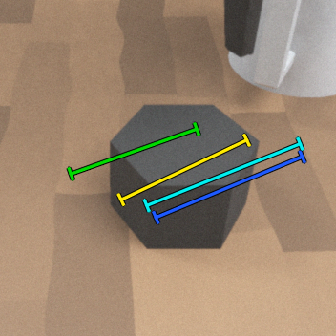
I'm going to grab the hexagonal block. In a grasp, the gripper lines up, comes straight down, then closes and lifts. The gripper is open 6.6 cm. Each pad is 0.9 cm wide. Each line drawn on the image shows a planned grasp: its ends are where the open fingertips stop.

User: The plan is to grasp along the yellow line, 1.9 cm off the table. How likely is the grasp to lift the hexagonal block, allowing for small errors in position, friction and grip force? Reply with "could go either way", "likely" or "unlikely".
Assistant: likely
